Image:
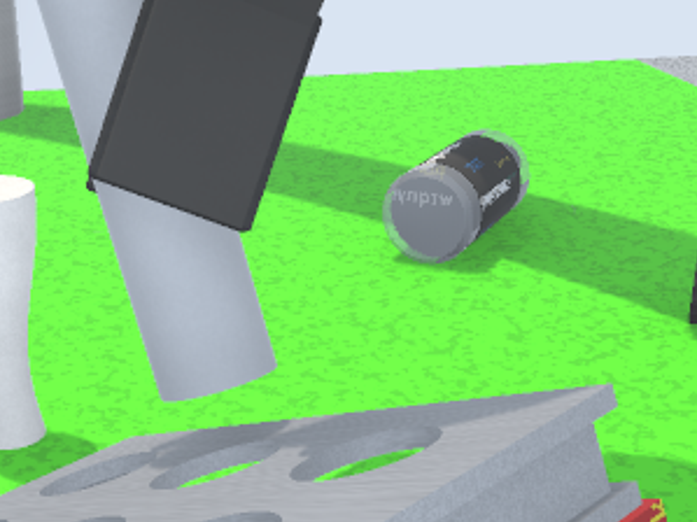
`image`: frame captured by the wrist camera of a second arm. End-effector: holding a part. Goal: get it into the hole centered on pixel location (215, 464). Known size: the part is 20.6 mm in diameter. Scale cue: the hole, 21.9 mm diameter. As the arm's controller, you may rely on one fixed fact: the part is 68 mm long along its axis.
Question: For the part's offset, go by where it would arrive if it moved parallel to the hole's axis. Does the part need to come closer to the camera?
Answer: Yes.
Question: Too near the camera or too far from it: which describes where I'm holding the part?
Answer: Too far from it.
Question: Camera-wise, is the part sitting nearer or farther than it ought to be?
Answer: farther
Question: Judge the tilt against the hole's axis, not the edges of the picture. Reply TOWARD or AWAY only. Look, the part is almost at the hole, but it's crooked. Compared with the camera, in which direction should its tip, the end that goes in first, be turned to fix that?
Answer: TOWARD
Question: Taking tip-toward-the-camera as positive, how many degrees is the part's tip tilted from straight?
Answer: -2 degrees
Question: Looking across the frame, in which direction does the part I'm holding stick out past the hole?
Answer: To the right.
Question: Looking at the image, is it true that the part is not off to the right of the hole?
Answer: No
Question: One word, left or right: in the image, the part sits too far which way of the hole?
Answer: right
